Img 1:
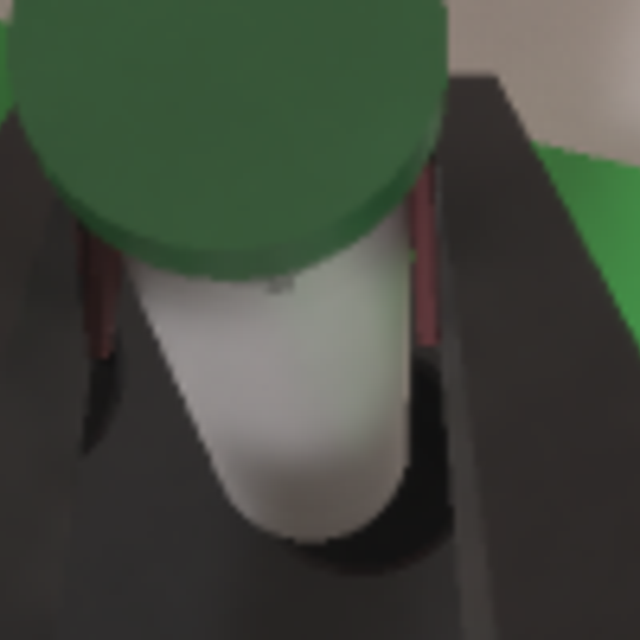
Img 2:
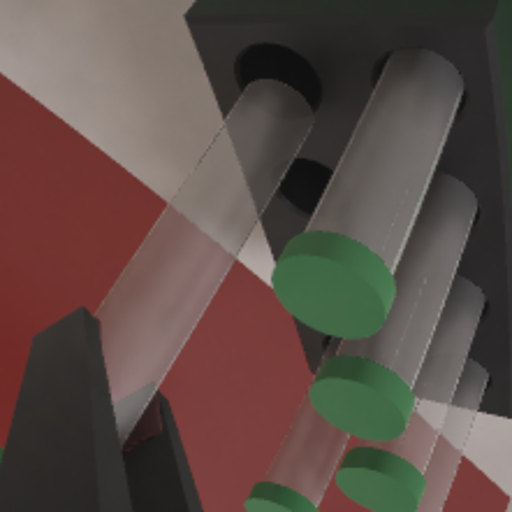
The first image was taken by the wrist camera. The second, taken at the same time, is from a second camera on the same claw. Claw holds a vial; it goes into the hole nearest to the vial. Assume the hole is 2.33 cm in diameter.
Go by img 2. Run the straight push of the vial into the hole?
No. Move the vial 4 mm left and 4 mm toward the camera. Then push it straight in.
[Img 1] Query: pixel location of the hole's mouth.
(361, 458)
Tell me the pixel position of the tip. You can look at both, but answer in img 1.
(311, 446)
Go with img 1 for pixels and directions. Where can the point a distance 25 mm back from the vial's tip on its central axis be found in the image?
(301, 399)
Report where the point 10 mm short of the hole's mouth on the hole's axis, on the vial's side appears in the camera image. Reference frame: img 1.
(360, 444)
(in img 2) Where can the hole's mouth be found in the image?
(277, 81)
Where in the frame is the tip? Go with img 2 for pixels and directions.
(279, 107)
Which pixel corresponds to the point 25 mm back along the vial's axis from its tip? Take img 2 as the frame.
(240, 170)
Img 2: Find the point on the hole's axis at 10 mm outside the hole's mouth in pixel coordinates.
(264, 104)
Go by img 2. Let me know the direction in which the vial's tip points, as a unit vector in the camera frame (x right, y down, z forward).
[0.53, -0.76, 0.37]
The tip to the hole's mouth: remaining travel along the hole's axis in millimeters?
4 mm
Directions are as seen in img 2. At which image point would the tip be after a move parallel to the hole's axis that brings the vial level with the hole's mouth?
(285, 97)
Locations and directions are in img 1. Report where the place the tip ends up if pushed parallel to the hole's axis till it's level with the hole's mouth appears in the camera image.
(312, 452)
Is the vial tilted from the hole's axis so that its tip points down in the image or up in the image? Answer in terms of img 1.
Down
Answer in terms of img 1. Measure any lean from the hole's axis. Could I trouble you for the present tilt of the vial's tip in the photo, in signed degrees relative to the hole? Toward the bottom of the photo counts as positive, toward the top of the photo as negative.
+2°
